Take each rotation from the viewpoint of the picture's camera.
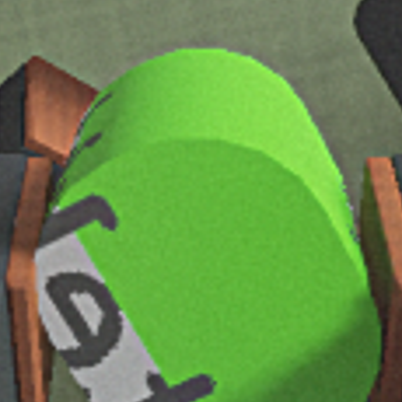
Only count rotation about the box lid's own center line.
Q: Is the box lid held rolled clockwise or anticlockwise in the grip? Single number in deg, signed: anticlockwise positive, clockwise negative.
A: 29
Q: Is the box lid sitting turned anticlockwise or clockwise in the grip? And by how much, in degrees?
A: 29° anticlockwise
